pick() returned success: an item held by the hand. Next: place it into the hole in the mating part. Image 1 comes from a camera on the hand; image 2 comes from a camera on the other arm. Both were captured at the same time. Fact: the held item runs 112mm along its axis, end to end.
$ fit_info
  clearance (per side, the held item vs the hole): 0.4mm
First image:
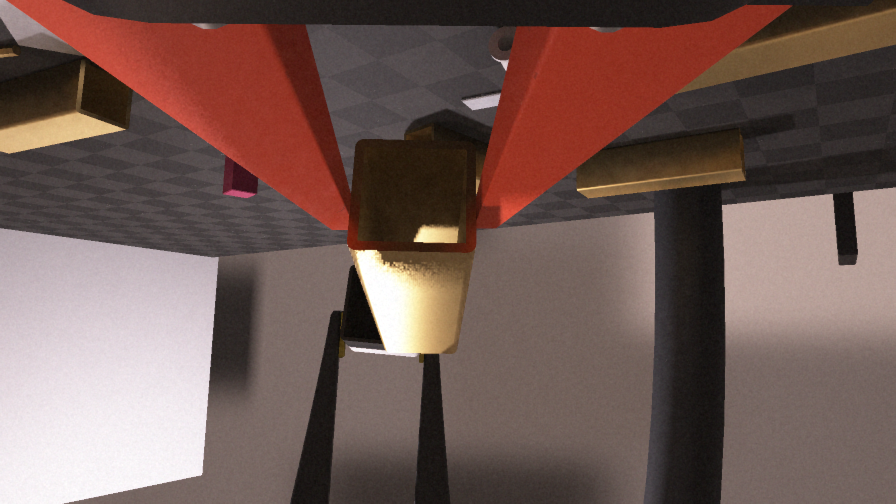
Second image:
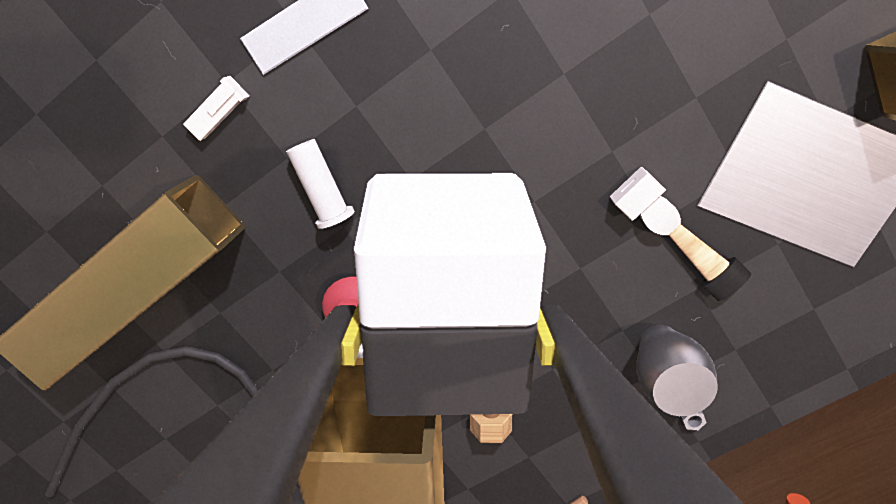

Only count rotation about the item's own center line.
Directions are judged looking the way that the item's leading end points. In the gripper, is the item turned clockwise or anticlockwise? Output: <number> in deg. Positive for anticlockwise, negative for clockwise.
-3
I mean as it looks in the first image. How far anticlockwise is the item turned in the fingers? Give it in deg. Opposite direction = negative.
-3
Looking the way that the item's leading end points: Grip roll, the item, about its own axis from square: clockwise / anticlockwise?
Clockwise
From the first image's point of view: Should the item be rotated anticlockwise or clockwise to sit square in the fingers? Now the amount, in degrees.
Anticlockwise, 3 degrees
